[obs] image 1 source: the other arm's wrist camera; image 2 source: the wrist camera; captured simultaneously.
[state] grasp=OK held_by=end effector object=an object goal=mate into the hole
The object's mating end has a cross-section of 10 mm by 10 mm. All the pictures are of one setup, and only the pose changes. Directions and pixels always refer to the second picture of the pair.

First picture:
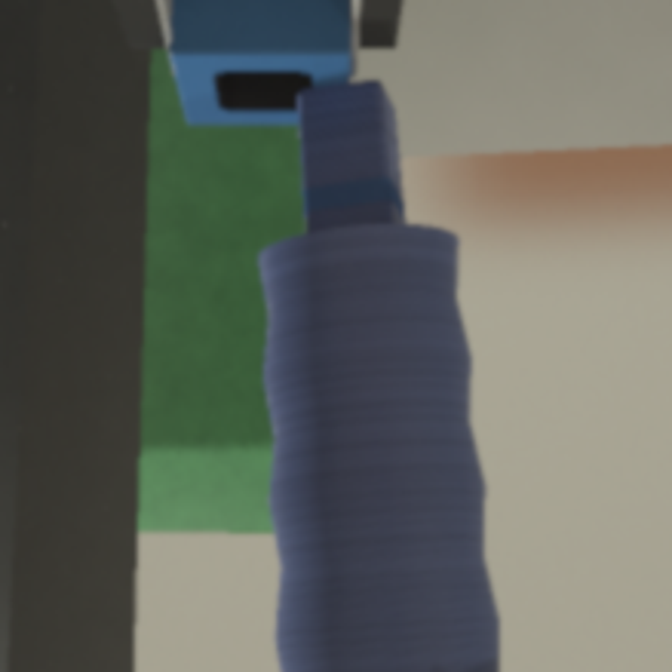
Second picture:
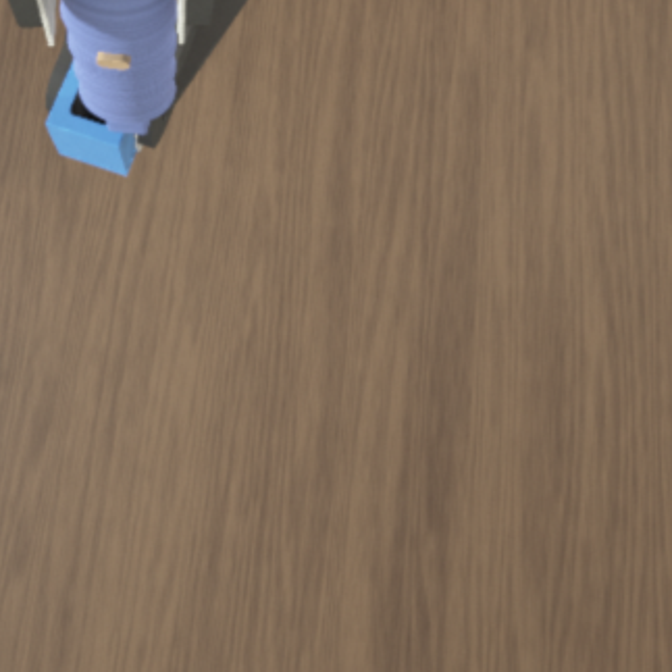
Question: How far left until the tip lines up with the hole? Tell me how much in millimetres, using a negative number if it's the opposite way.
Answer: 7.2
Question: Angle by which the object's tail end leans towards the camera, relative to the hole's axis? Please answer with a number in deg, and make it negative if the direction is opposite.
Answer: 2
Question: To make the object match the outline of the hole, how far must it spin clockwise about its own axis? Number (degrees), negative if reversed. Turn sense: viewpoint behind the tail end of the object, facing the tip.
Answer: 14

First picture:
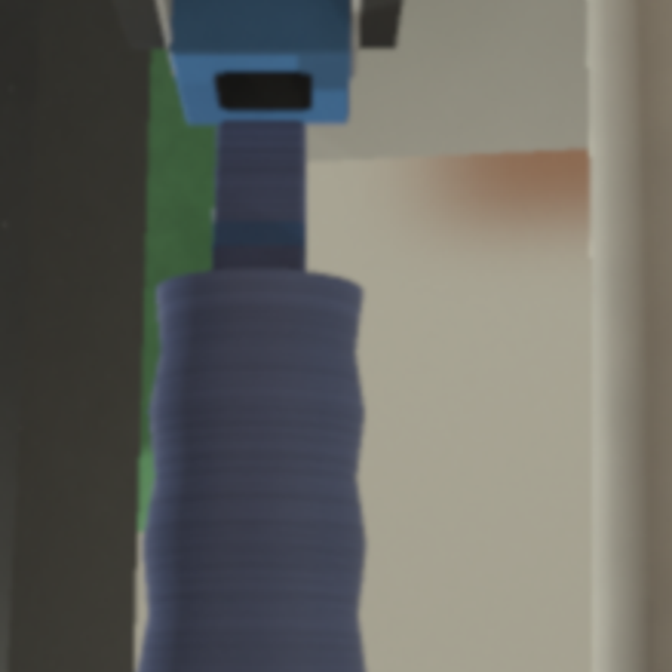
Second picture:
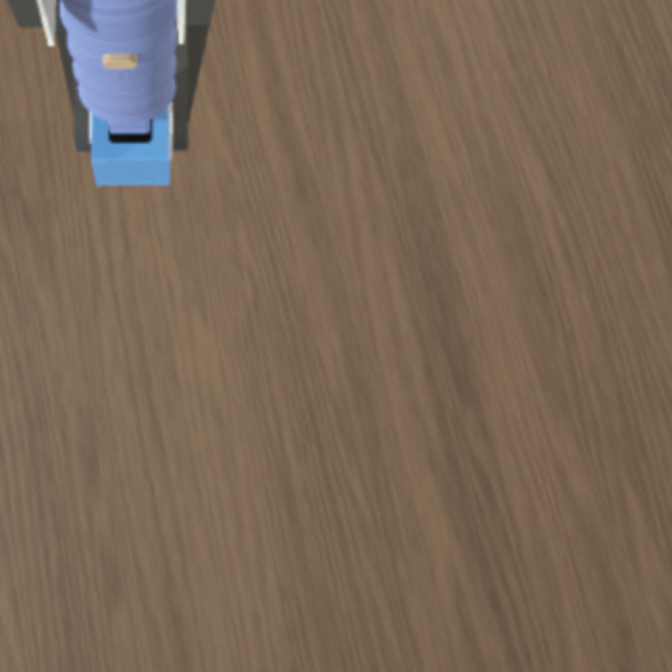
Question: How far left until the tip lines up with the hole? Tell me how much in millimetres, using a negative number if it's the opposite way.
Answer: 0.0
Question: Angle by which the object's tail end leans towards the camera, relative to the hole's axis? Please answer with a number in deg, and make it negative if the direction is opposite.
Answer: 0
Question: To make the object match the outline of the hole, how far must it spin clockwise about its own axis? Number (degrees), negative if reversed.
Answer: 0
